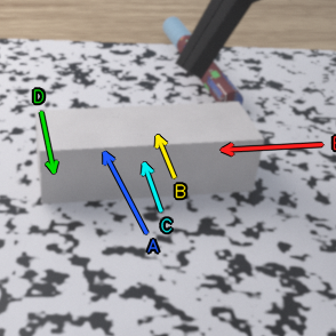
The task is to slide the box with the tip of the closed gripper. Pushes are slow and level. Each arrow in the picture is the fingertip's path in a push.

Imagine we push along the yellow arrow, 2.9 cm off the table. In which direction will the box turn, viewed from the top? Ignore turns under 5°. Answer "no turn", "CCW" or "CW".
CCW
